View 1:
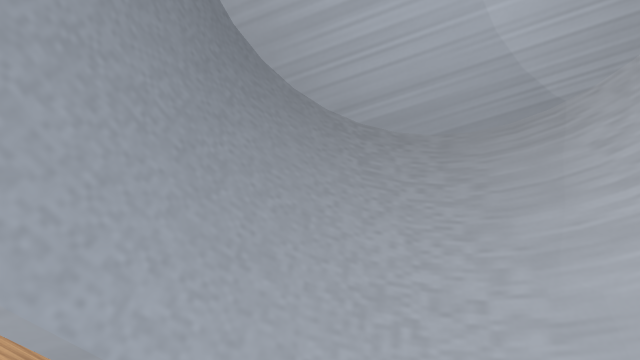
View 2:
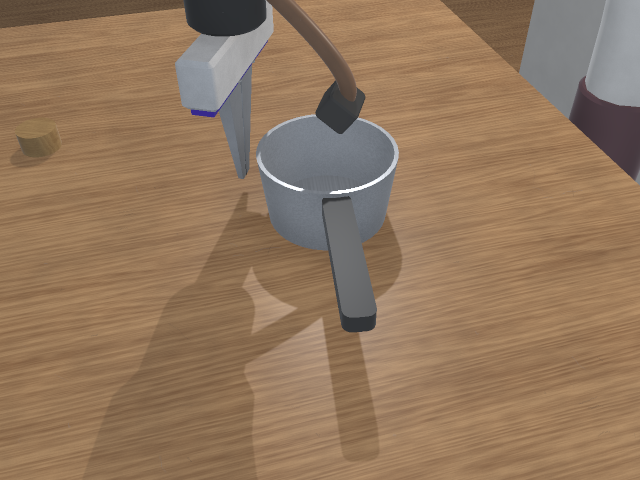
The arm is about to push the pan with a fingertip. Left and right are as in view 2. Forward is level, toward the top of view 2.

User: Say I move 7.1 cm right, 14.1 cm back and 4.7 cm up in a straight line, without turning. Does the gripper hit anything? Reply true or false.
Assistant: true
